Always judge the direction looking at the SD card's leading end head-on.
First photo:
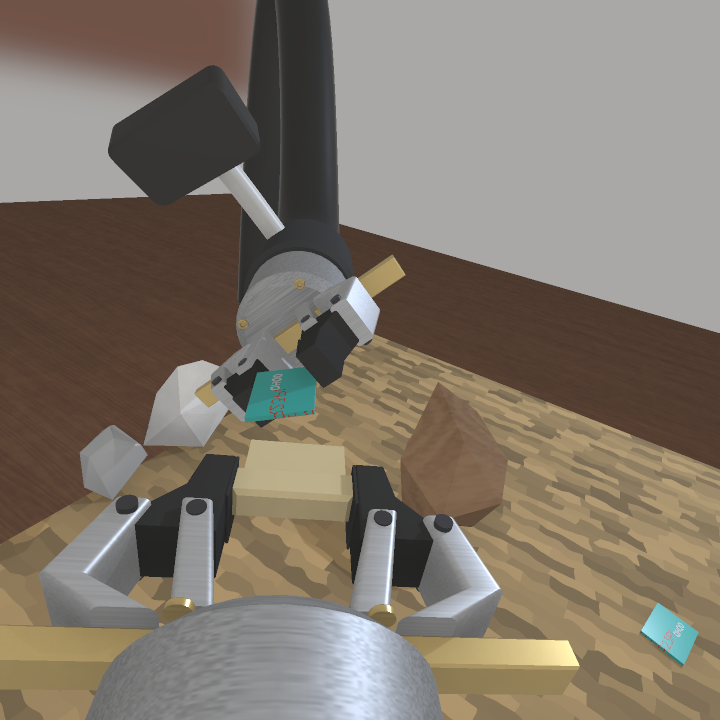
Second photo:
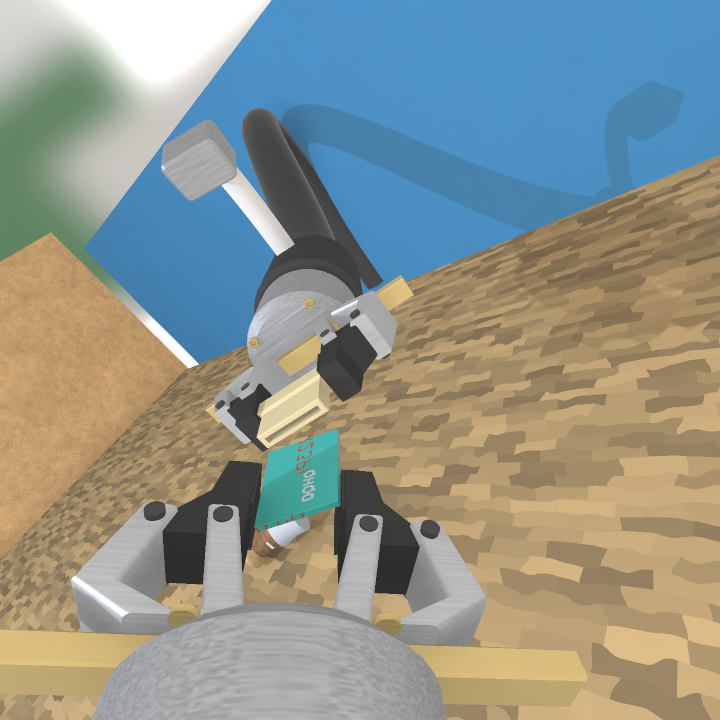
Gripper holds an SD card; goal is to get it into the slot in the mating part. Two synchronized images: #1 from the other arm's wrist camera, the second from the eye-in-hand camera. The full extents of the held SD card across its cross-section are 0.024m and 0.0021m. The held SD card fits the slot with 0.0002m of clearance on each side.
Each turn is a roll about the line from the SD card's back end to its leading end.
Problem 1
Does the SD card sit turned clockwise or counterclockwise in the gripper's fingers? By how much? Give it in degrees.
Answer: Clockwise, 29 degrees
